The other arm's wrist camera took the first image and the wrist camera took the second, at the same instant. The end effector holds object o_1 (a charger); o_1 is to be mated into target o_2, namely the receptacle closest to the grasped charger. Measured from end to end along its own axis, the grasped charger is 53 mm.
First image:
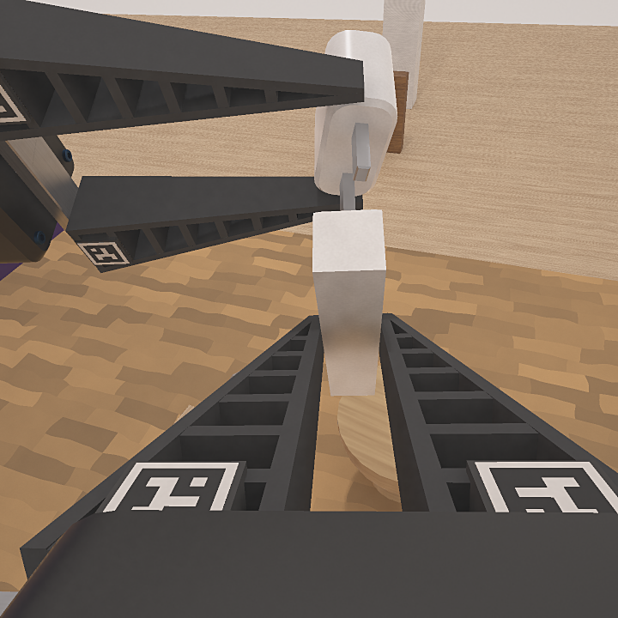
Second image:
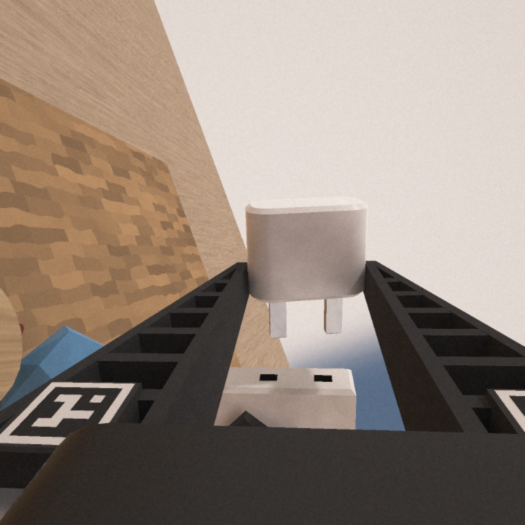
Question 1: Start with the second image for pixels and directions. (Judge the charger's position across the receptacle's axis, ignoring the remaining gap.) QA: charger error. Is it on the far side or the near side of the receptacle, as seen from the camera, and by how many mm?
Far side, 2.4 mm
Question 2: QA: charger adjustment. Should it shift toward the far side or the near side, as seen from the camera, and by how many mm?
Near side, 2.4 mm
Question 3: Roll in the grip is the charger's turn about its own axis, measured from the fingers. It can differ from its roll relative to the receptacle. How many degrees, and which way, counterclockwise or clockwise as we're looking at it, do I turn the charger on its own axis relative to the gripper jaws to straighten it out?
12 degrees clockwise
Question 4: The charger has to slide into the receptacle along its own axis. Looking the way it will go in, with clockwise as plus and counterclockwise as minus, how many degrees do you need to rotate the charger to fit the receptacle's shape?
+12°
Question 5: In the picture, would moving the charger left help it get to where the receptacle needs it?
Yes
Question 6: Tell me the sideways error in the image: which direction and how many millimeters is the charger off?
Right, 4.2 mm
